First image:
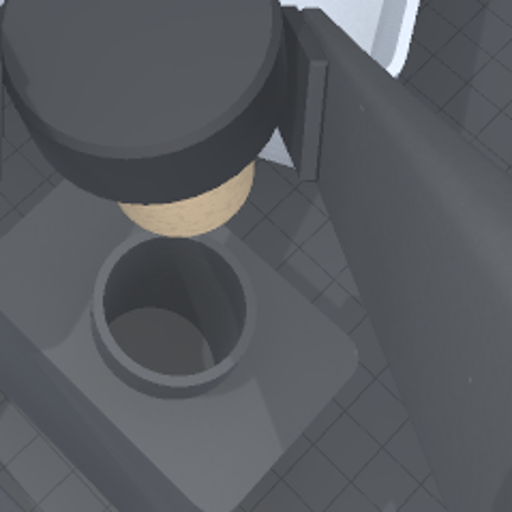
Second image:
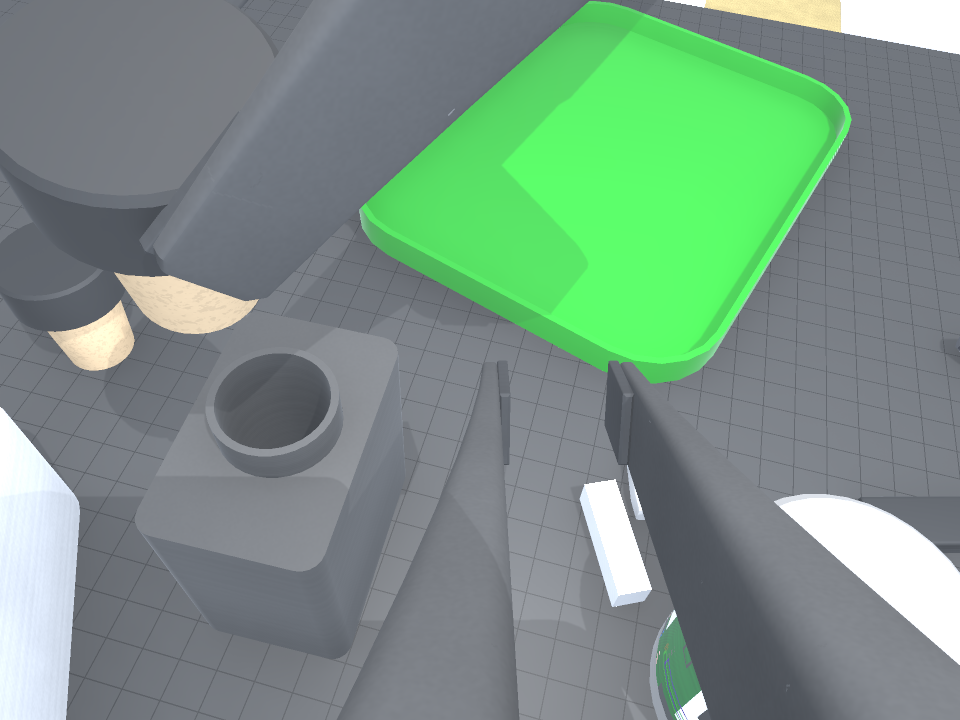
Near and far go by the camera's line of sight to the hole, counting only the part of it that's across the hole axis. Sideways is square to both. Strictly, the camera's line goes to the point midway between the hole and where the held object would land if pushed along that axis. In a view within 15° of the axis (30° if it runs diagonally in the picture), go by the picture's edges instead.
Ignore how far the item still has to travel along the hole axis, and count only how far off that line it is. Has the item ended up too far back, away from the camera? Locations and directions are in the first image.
Yes
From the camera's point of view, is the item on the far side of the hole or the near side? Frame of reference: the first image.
The far side
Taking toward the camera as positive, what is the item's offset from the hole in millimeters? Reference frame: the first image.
-4.9 mm
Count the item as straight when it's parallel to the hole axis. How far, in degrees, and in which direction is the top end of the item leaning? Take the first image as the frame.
13° to the left
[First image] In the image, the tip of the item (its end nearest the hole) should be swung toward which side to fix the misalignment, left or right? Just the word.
left
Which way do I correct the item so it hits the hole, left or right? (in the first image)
right
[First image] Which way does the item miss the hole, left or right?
left
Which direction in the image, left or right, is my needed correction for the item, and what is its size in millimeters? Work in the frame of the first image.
Right, 5.2 mm
